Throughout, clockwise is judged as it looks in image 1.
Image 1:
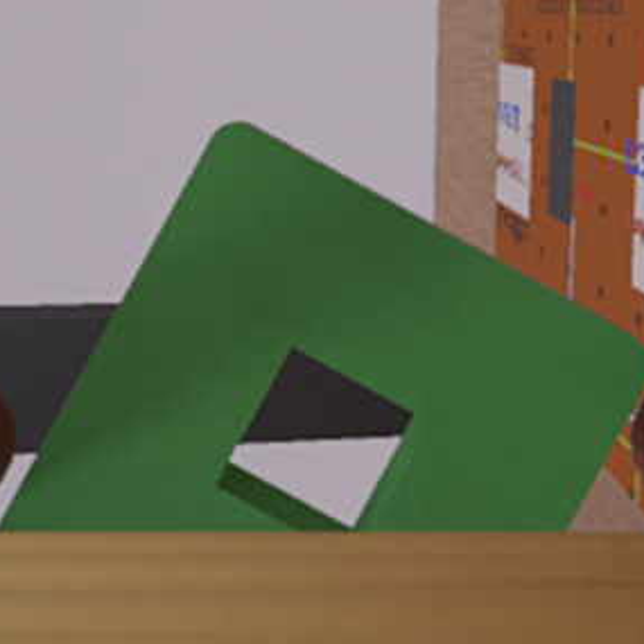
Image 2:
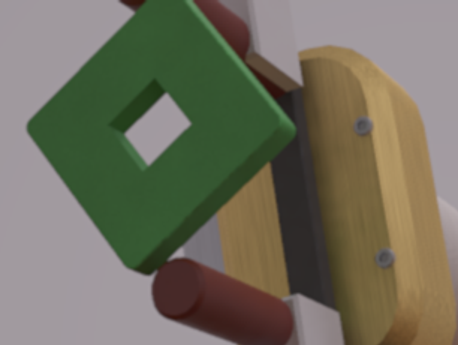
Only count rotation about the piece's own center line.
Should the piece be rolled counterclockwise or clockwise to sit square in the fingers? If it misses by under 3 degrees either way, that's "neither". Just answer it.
counterclockwise
